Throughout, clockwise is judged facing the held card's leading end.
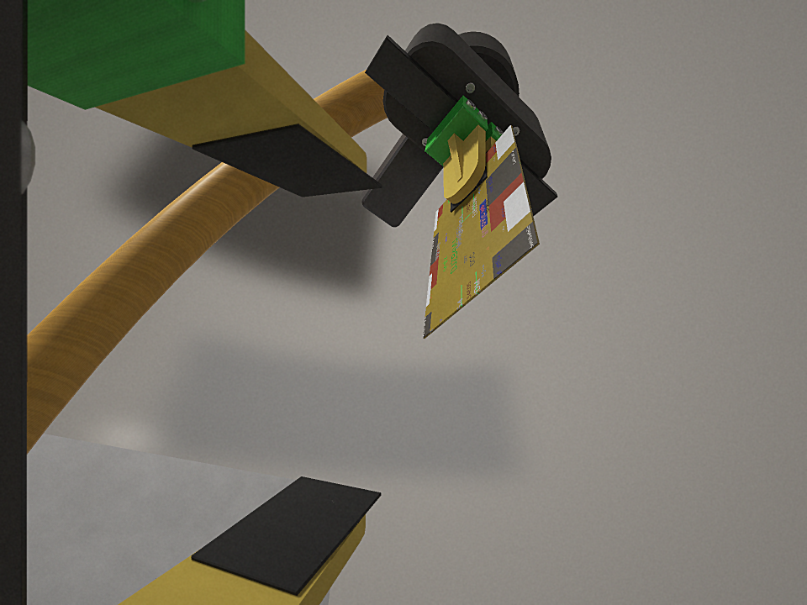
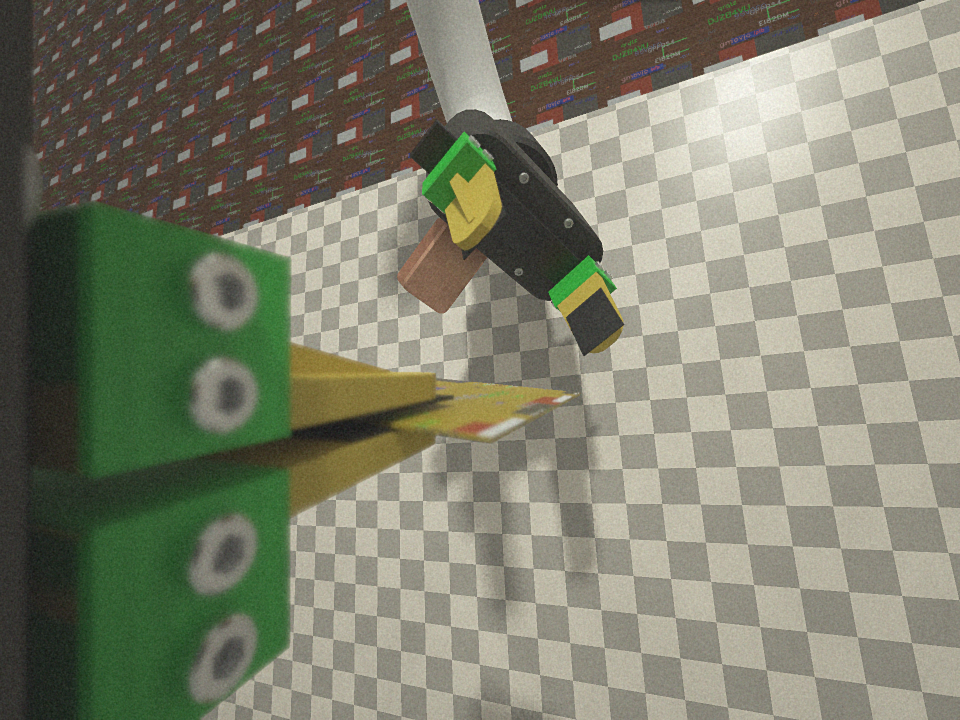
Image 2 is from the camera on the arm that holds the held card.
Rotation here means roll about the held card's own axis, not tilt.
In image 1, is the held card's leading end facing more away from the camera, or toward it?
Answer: Toward
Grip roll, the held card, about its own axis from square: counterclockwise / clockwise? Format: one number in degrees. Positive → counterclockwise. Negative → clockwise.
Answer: 4
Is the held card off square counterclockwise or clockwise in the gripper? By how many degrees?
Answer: Counterclockwise, 4°
